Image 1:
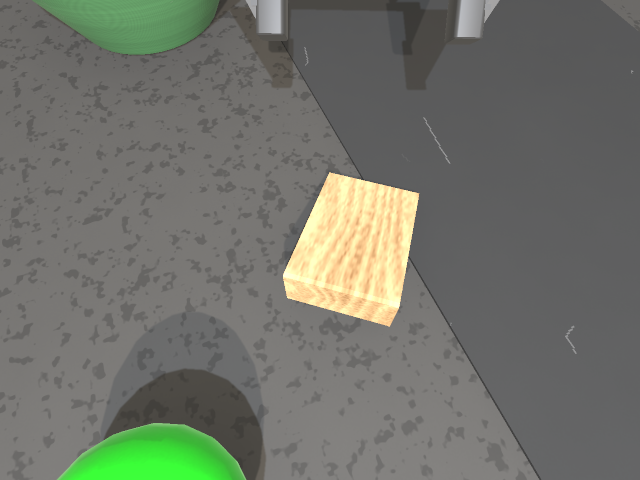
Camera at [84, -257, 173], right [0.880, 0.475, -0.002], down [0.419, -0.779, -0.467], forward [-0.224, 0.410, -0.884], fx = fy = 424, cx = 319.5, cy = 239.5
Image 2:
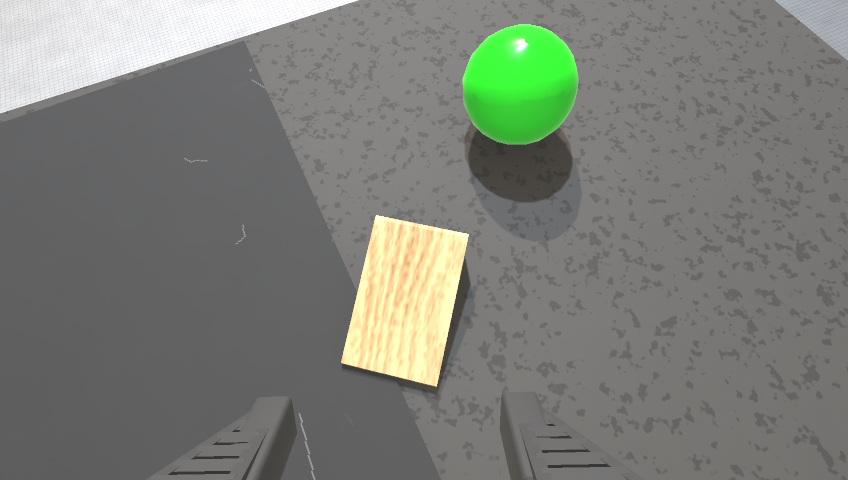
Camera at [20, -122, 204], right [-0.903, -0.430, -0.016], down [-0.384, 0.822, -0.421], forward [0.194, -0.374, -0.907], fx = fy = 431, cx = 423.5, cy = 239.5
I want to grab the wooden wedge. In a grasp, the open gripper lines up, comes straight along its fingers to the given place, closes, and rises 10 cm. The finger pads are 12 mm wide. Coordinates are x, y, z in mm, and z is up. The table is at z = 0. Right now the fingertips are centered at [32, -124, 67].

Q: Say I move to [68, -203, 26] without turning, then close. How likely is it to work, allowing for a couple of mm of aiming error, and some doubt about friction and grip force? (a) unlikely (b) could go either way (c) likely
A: b

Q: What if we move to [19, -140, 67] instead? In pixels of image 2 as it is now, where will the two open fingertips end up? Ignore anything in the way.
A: [359, 386] and [559, 382]

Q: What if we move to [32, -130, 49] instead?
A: [319, 401] and [499, 397]

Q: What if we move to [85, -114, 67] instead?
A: [136, 369] and [330, 365]
